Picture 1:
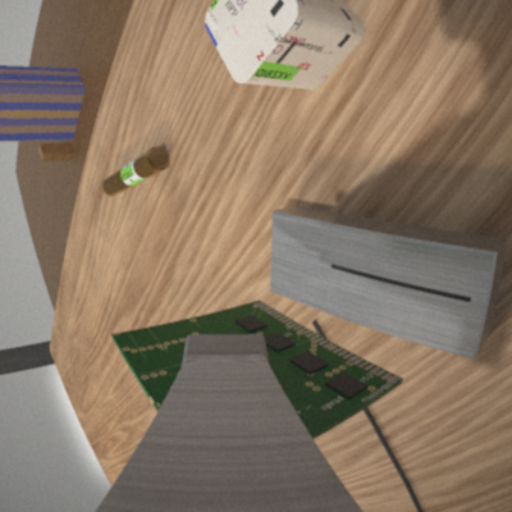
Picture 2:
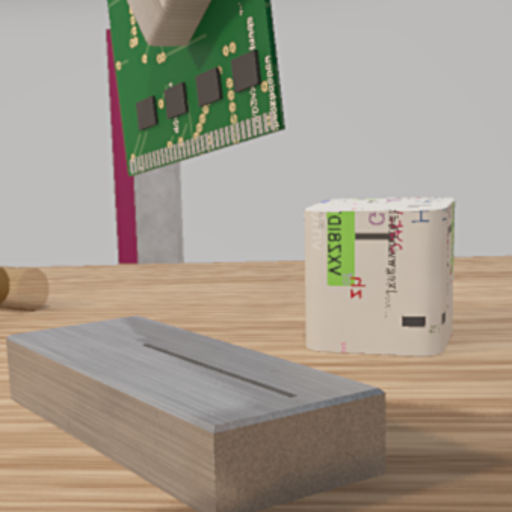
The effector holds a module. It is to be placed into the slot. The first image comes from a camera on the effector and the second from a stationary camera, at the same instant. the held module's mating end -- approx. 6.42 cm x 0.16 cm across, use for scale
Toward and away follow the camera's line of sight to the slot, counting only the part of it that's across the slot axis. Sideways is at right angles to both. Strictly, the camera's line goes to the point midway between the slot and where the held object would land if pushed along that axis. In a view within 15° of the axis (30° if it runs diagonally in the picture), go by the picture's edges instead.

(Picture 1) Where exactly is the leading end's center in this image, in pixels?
[319, 336]
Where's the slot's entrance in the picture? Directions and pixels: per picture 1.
[395, 282]
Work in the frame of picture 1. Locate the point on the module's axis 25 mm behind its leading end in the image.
[251, 363]
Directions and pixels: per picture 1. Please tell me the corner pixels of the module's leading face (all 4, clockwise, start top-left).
[261, 301], [400, 376], [399, 381], [261, 304]
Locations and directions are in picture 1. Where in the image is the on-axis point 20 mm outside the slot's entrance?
[370, 300]
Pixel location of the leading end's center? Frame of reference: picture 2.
[196, 156]
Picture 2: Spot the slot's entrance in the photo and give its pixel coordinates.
[210, 367]
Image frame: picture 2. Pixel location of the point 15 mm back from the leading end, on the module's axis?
[189, 89]
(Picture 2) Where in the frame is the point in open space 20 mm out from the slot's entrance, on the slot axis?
[207, 285]
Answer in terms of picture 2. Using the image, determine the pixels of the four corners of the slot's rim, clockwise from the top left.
[142, 345], [148, 344], [296, 395], [288, 397]
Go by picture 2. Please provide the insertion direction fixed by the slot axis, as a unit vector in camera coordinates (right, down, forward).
[0.04, 0.98, 0.21]
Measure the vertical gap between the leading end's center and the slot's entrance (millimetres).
50 mm
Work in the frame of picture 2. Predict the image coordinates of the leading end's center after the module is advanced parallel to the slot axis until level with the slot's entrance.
[204, 368]
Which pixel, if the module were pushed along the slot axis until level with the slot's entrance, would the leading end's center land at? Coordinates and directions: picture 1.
[395, 286]
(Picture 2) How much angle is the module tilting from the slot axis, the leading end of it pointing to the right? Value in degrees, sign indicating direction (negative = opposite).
5
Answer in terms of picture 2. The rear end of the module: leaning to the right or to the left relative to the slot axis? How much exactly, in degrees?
Left, 5 degrees
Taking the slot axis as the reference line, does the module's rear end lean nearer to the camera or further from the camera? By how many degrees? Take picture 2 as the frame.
Further, 8 degrees
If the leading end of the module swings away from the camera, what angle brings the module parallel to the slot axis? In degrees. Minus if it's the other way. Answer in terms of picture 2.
8
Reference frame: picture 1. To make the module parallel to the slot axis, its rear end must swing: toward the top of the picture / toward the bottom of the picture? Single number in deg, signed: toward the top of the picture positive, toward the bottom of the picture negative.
-7
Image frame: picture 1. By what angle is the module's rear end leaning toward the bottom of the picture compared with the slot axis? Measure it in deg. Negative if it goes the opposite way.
-7
